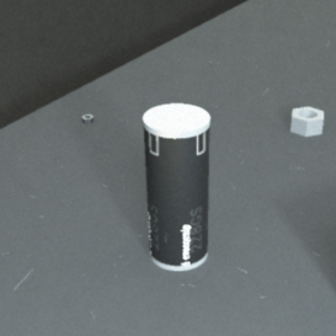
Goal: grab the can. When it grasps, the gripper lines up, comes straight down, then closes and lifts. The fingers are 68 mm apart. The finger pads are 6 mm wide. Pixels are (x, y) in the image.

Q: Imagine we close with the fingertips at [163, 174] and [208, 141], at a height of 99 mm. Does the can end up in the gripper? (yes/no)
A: yes
